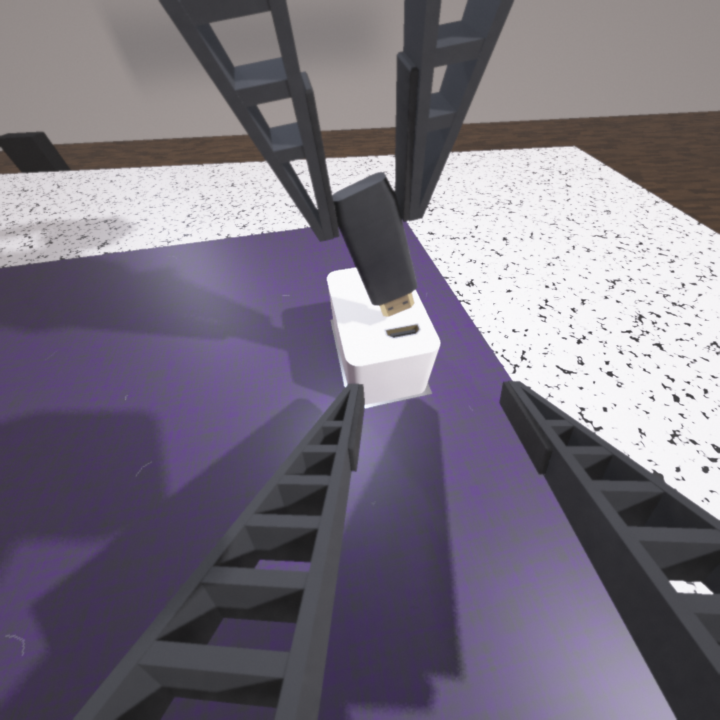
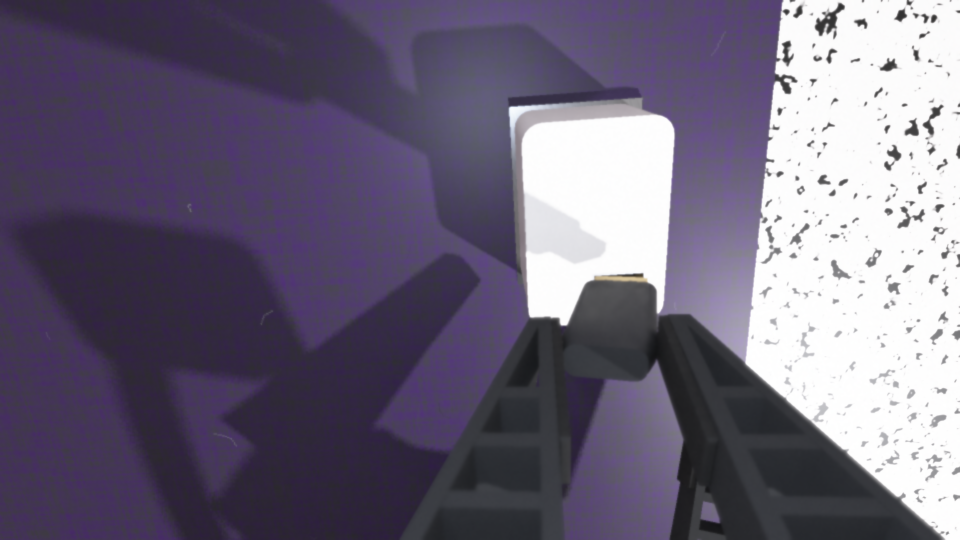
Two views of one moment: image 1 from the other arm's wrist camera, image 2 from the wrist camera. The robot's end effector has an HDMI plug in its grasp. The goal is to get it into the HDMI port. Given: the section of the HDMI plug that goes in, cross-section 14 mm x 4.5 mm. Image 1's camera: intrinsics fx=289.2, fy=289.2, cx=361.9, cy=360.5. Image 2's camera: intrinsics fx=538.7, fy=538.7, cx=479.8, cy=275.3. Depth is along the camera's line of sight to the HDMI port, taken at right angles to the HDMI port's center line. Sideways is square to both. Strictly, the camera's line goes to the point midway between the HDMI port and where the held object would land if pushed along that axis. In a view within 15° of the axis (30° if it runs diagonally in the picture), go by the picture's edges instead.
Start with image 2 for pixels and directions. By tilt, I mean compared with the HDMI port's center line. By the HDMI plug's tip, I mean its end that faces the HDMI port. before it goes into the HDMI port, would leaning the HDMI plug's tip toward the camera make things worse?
no
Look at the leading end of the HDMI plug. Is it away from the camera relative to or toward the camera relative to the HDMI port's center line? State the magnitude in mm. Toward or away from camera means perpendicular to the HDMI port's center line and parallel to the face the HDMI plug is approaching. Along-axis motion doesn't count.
Toward, 4 mm
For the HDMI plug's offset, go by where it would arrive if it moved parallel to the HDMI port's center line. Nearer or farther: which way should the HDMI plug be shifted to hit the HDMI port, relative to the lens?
Farther
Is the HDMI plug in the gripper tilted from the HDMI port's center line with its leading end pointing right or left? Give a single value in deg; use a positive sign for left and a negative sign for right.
-12.1
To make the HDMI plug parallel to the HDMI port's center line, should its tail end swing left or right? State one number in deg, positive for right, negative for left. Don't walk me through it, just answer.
12.1
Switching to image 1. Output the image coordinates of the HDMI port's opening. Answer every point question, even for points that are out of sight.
(403, 331)
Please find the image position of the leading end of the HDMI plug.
(398, 309)
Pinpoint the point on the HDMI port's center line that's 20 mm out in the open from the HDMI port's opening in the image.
(408, 296)
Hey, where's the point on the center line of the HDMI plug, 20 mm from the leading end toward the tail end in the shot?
(386, 270)
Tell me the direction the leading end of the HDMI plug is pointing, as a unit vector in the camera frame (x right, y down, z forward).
[0.33, 0.56, 0.76]
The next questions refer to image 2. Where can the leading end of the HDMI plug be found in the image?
(621, 284)
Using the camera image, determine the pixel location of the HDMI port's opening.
(618, 282)
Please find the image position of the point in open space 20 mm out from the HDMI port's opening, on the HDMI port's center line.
(636, 311)
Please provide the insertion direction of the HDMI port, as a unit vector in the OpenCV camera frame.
[0.00, -0.38, 0.93]
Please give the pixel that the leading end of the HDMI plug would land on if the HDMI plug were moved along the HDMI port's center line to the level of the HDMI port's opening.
(613, 270)
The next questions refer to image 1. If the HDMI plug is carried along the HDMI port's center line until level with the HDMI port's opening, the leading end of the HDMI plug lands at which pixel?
(396, 325)
